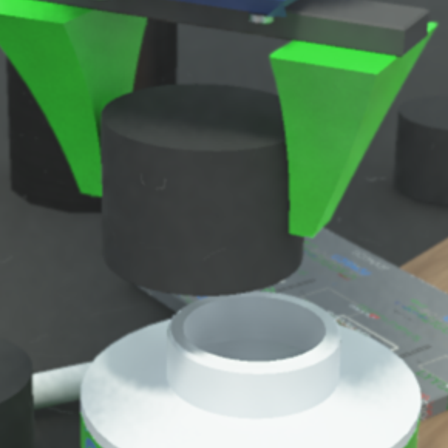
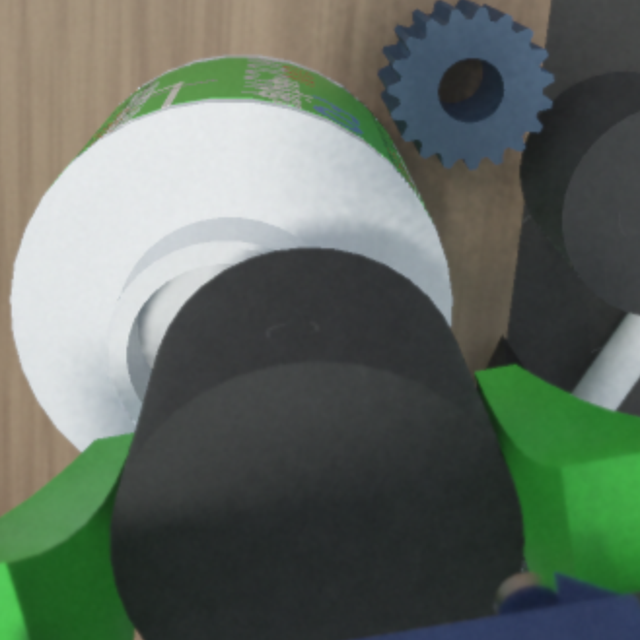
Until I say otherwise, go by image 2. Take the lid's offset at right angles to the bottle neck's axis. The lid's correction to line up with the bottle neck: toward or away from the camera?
Away
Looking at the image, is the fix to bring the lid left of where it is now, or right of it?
The fix is to bring it left.
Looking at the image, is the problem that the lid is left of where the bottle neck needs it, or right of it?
It's right of it.
